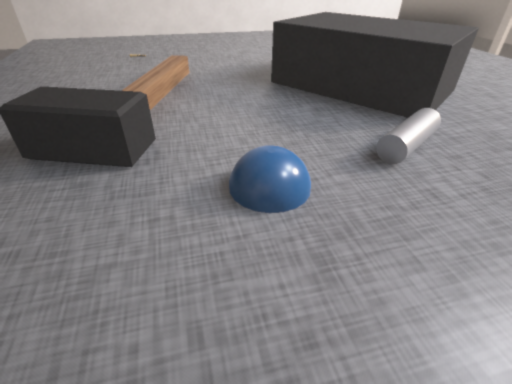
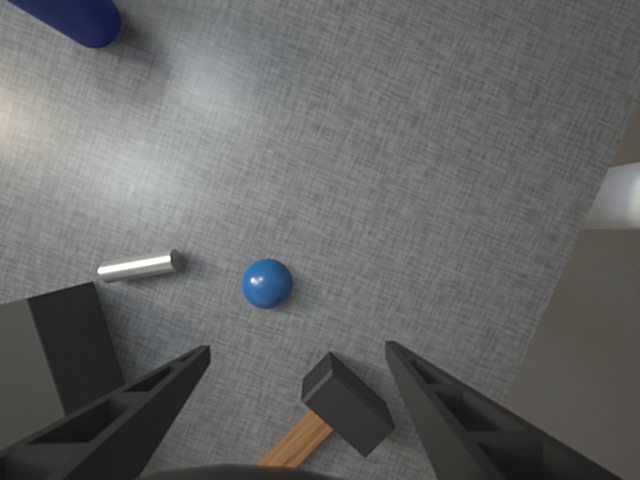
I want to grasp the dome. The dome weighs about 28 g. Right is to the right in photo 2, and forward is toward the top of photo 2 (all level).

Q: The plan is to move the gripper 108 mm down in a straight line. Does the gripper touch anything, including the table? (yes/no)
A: no
